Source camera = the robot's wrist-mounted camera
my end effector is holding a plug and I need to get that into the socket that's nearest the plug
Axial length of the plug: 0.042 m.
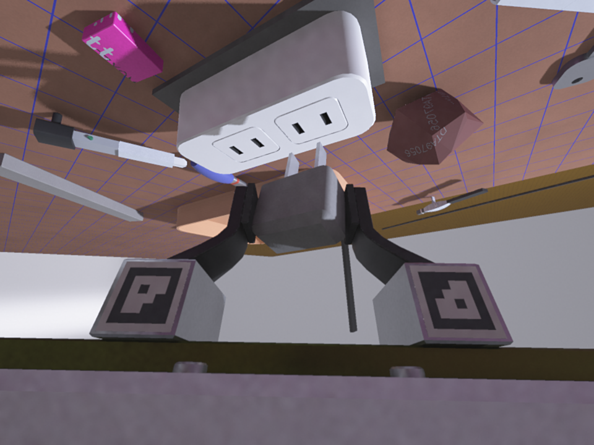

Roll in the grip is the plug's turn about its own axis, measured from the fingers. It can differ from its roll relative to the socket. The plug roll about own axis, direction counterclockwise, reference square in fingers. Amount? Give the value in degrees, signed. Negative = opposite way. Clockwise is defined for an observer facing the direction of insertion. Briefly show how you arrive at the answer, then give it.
Across its tip, its midline runs from (292, 158) to (323, 147)
Square in the fingers, that would run from (290, 151) to (324, 154)
So it's rolled about 28° counterclockwise
Final answer: 28

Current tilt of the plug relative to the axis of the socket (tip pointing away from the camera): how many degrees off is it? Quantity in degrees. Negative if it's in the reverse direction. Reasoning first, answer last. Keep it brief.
If it were straight, the plug would be seen about 59° from end-on
It's seen about 39° from end-on
Its tail end leans 59 - 39 = 20° closer to the camera, so its tip points farther from the camera
Final answer: 20

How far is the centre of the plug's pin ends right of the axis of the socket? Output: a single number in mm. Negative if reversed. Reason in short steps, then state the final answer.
Tip at (307, 152), socket at (311, 123)
Gap along the axis ≈ 13.7 mm
Pushed straight in, it lands at (305, 124)
Its miss has a component of 6.3 px left
Scale that way ≈ 2.35 px/mm
Offset = 6.3 / 2.35 = 2.7 mm
Final answer: -2.7

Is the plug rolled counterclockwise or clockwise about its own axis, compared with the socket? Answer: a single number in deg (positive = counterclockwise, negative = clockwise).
4

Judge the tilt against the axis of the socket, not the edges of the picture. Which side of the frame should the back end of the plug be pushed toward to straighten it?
Right

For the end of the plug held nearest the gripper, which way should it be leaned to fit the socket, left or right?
right

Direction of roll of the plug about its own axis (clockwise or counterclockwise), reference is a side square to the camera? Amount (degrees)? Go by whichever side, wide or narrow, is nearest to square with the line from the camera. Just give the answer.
counterclockwise, 33°

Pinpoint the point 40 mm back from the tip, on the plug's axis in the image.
(297, 234)

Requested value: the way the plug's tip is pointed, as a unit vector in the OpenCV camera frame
[0.11, -0.82, 0.56]

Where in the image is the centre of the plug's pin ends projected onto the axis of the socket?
(314, 152)
